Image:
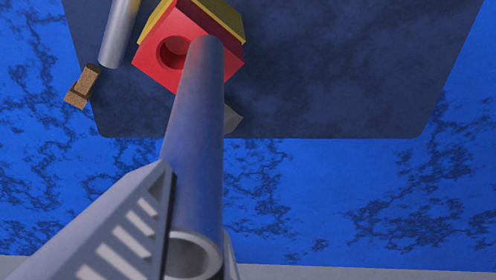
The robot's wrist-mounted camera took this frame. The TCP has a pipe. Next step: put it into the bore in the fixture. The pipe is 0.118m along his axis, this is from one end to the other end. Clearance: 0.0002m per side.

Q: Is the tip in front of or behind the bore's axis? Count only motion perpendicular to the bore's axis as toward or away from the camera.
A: in front

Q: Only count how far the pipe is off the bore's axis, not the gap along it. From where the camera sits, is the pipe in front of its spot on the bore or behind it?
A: in front

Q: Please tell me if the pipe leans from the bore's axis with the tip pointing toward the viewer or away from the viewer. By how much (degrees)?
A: away, 3 deg

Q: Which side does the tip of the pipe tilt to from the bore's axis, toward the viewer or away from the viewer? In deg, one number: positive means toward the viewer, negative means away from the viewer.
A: -3

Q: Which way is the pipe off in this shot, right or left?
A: It's off to the right.

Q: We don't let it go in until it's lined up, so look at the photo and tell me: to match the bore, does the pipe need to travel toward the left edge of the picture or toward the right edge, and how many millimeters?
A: Toward the left edge, 15.4 mm
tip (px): [206, 52]
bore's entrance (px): [176, 55]
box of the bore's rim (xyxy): [159, 38, 194, 71]
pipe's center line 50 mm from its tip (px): [199, 99]
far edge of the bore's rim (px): [175, 71]
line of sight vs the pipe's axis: 21 deg
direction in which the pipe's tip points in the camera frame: [0.12, -0.52, 0.84]
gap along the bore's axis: 3.2 mm
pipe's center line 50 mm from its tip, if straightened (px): [203, 106]
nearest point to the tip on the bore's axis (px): [176, 58]
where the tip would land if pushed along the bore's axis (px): [206, 49]
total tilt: 4 deg
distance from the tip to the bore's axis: 16.5 mm
